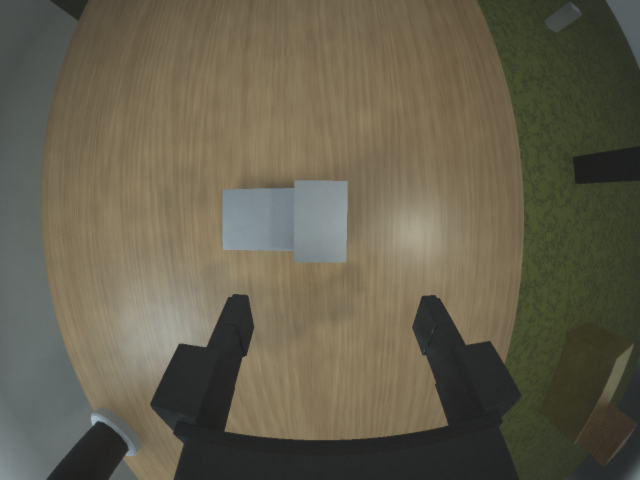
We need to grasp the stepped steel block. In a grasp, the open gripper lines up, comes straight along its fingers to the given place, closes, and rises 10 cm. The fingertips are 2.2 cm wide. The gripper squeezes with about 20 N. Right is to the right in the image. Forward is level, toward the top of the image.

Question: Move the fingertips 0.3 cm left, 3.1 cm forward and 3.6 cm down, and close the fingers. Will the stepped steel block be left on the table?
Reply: No

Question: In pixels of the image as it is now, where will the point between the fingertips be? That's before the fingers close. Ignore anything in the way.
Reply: (327, 248)
